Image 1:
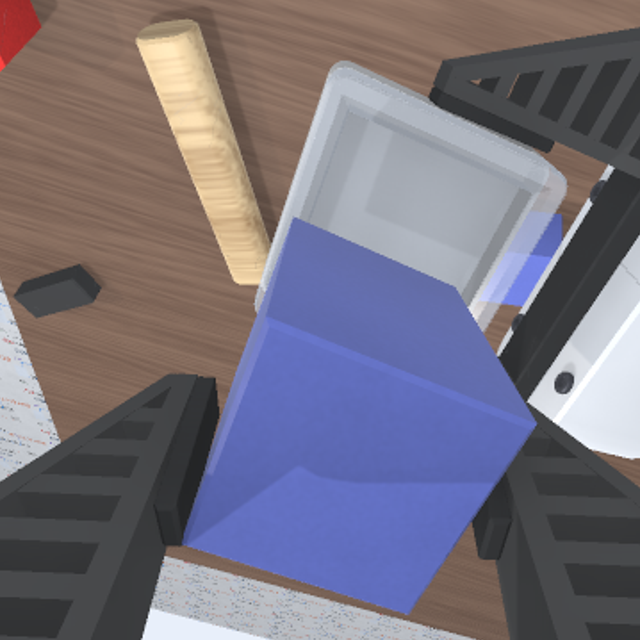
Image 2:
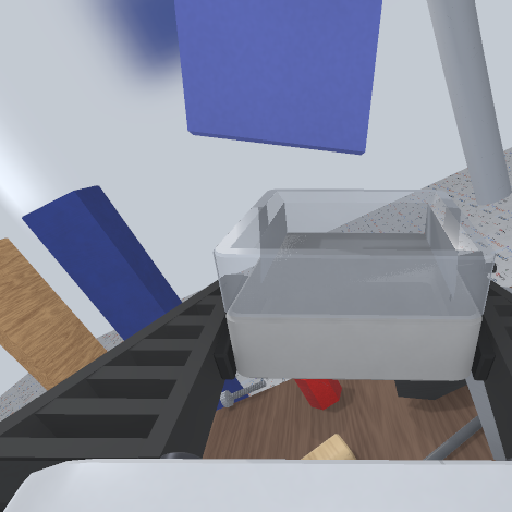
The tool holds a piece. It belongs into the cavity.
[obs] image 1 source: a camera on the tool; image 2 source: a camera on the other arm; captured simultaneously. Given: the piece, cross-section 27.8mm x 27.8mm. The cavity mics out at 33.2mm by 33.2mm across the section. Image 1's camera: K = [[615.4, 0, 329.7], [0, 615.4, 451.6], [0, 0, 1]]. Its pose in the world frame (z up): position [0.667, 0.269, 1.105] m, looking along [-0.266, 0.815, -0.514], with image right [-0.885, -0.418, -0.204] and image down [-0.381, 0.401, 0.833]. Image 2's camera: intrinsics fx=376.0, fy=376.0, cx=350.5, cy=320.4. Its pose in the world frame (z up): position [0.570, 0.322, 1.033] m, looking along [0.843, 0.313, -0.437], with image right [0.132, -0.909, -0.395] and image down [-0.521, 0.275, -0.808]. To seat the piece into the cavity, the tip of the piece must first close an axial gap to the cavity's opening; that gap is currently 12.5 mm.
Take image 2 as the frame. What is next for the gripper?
Tilt the piece's rear end 6 deg left, pivoting on its tip. Move the piece 11.3 mm right and 7.4 mm toward the camera. Then guide it straight in.

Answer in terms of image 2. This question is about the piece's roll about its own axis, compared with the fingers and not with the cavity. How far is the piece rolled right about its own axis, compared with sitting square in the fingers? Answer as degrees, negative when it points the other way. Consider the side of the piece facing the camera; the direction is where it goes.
-21

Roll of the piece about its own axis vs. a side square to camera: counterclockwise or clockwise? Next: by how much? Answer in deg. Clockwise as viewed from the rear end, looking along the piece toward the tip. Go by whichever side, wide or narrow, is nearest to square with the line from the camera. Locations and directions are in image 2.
Clockwise, 10 deg

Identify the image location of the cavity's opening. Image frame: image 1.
(401, 252)

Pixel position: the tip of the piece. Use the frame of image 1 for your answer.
(341, 330)

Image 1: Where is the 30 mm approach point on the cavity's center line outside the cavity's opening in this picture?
(416, 328)

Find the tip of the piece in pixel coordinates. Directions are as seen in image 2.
(292, 137)

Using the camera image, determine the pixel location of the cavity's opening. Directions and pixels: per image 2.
(355, 214)

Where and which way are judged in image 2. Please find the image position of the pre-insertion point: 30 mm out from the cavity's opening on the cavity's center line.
(356, 13)

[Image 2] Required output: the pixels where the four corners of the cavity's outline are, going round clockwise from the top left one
(283, 193), (428, 193), (462, 245), (246, 243)

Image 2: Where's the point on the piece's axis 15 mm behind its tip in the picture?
(294, 39)

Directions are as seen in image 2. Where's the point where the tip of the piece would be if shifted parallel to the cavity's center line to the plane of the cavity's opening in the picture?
(297, 204)

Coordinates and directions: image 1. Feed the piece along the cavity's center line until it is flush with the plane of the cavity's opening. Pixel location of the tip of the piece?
(341, 299)

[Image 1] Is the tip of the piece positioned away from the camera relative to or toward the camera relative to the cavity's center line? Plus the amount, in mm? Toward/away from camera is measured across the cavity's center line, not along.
Away, 7.5 mm

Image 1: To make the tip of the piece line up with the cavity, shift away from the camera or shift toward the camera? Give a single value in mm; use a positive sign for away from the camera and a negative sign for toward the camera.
-7.5
